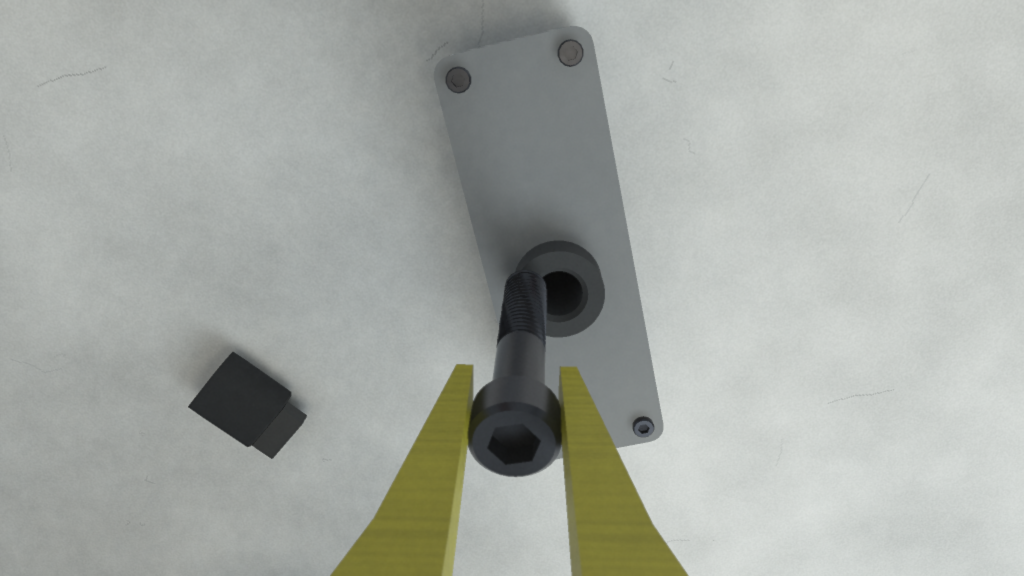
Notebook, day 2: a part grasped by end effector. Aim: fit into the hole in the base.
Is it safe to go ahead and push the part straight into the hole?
Not yet. Tilt the part's rear end 6° to the near side, pivoting on its leading end. Move the part 7.8 mm right and 3.6 mm to the far side. Then push it straight in.

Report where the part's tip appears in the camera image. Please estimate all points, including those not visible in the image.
(525, 287)

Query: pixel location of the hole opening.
(558, 295)

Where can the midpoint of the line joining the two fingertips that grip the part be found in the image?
(516, 379)

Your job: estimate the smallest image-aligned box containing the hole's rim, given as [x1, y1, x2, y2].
[534, 272, 583, 317]

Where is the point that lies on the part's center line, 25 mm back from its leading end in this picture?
(521, 343)

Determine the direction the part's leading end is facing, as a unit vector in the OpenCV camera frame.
[0.04, -0.45, 0.89]

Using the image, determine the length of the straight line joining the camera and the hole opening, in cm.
16.8 cm

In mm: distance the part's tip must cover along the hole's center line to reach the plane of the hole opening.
3.6 mm

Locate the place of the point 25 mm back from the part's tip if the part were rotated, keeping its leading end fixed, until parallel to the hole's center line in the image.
(524, 331)

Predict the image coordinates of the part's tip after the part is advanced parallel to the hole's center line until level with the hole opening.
(525, 282)

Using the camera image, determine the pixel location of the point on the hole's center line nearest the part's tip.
(559, 300)
